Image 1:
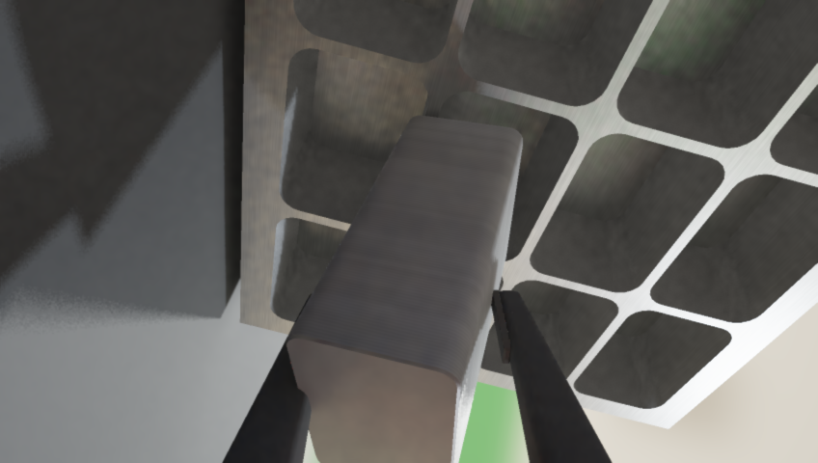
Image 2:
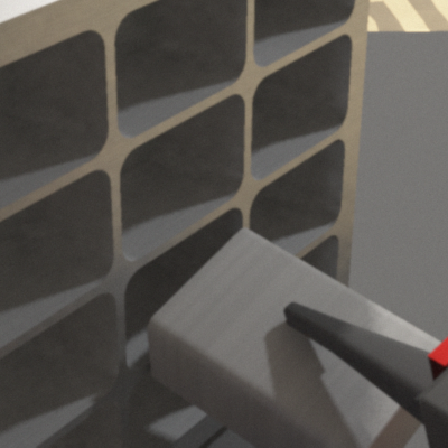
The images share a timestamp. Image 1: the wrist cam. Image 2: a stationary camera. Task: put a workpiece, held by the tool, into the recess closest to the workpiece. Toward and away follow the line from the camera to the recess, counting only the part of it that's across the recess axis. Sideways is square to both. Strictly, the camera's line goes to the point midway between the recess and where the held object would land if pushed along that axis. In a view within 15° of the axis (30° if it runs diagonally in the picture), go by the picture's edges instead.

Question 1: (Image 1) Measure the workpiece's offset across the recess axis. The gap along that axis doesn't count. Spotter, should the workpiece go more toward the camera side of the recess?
Yes

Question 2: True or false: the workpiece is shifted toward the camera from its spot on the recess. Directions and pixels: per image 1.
False

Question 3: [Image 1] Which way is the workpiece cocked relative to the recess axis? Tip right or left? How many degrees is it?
Right, 9°

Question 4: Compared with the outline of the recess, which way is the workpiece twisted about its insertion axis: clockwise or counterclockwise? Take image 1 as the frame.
It's twisted counterclockwise.

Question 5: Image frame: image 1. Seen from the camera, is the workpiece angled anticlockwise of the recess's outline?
Yes
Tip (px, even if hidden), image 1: x=460, y=194
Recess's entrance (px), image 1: x=484, y=187
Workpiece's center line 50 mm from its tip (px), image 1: x=407, y=341
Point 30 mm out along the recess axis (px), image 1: x=479, y=267
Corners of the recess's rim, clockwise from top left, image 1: x=447, y=85, x=588, y=123, x=513, y=266, x=401, y=237
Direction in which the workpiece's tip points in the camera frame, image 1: [0.28, -0.65, 0.71]
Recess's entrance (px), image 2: x=187, y=287
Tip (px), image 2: x=199, y=301
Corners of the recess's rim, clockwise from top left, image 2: x=123, y=278, x=243, y=200, x=241, y=294, x=127, y=379
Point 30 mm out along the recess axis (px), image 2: x=269, y=329
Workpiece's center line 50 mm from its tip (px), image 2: x=340, y=390
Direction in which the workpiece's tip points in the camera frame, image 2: [-0.80, -0.42, 0.43]
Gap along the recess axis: 2.3 mm
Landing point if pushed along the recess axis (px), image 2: x=193, y=298
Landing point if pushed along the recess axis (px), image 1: x=460, y=189

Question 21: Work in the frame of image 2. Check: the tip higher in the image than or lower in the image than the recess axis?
Lower

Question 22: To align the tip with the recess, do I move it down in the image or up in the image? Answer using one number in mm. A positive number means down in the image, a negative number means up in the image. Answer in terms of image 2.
-2.0

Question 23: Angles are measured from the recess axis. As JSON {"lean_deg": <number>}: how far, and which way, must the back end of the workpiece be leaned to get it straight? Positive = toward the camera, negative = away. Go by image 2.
{"lean_deg": 7}

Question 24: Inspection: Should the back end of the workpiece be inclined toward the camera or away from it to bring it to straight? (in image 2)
The back end should be inclined 7° toward the camera.
